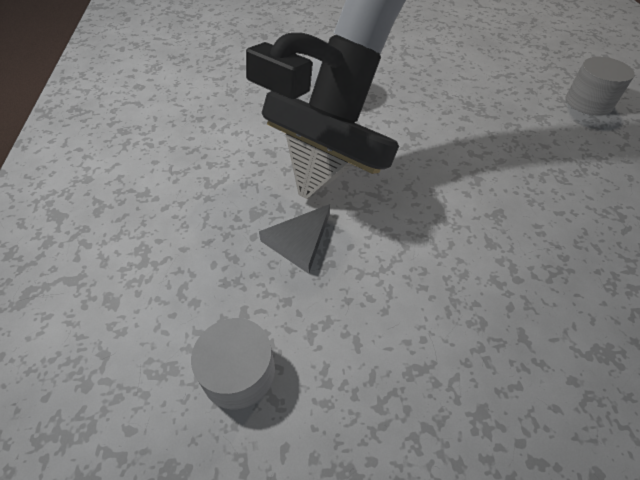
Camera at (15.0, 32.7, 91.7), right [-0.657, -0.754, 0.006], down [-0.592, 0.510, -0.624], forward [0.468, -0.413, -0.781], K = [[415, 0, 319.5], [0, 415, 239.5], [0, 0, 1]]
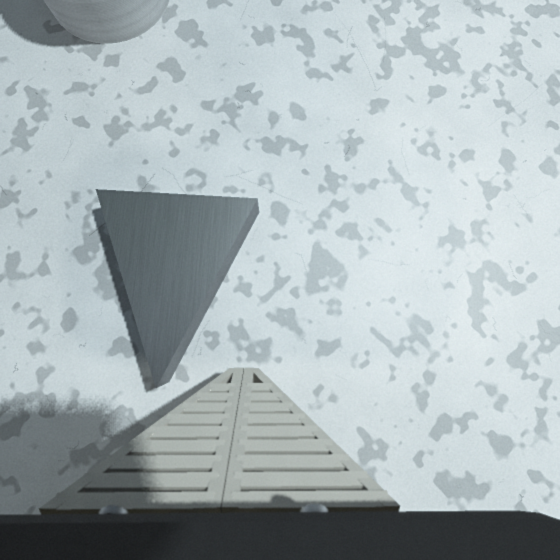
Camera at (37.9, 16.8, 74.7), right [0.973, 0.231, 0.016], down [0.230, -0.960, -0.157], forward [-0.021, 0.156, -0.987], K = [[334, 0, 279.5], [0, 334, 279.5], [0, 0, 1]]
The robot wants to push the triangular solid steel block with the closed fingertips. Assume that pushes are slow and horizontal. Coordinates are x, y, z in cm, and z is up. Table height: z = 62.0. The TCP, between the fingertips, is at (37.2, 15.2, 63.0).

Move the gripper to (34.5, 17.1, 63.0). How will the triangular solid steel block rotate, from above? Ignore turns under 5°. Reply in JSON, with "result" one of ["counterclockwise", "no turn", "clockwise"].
{"result": "clockwise"}
